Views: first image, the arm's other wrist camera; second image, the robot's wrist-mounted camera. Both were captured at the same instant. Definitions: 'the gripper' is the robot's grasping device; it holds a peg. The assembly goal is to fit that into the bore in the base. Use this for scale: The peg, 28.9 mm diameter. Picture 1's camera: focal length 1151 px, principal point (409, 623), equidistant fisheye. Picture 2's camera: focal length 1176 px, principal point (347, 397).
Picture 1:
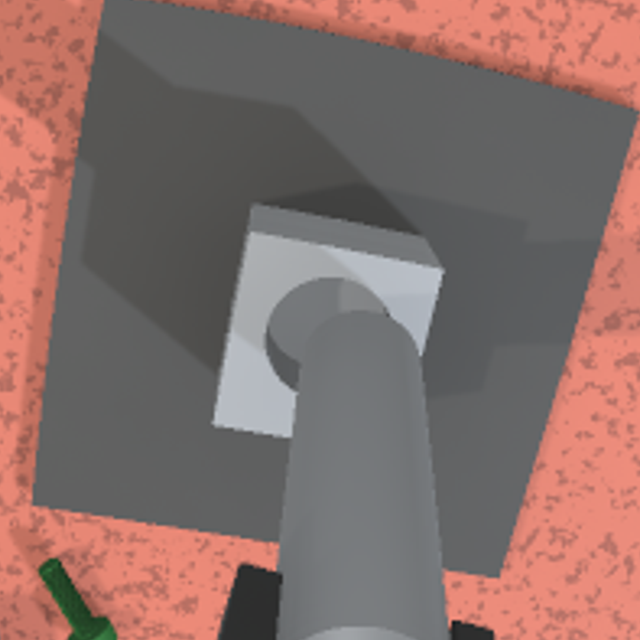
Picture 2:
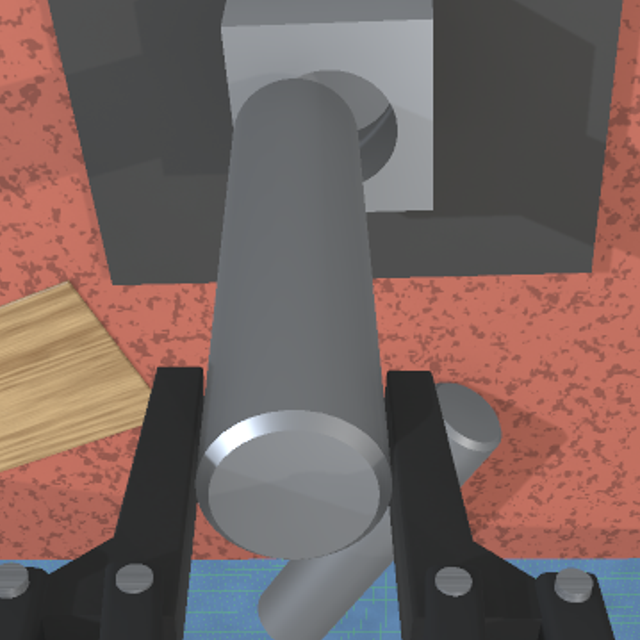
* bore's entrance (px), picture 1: (329, 339)
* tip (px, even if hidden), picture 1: (360, 363)
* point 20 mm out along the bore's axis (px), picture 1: (334, 365)
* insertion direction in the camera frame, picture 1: [-0.11, -0.52, 0.85]
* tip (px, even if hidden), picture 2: (295, 135)
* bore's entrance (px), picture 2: (330, 131)
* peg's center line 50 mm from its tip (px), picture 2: (295, 239)
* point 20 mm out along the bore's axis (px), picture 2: (328, 177)
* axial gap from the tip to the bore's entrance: 6 mm
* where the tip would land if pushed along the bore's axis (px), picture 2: (297, 122)
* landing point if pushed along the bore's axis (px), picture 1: (358, 355)
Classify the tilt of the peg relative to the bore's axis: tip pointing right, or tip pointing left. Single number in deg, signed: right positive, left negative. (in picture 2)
-2
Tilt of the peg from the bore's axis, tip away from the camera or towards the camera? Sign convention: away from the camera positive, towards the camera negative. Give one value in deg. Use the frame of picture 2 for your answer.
+6
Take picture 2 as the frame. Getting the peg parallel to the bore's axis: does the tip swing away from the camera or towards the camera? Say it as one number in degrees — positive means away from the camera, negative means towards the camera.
-6
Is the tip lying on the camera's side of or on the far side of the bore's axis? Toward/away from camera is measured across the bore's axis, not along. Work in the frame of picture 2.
camera's side
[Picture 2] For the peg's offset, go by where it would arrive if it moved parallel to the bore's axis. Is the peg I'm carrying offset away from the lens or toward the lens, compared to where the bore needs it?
It's offset toward the lens.
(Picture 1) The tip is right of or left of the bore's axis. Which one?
right
